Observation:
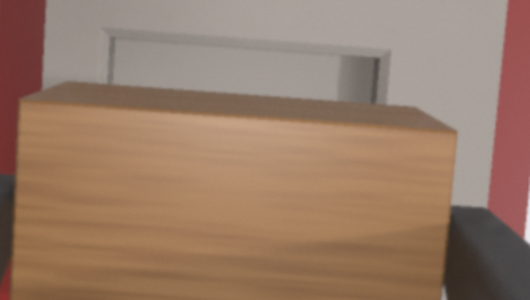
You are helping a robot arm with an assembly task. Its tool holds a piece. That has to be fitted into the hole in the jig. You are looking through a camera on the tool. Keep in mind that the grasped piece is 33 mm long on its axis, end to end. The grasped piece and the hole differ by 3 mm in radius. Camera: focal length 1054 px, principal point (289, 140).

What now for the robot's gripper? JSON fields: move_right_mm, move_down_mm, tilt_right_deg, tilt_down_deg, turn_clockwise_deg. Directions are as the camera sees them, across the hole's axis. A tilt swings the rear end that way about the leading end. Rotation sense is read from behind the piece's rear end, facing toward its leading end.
{"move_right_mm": 0.1, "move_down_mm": -1.7, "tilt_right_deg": 0, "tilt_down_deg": 0, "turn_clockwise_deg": 0}
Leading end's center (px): (236, 183)
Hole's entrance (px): (240, 125)
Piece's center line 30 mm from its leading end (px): (232, 223)
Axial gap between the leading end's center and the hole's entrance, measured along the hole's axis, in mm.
Unclear from nearly end-on: roughly 56 to 79 mm. A side view would settle it.
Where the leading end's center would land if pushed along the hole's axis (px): (239, 133)
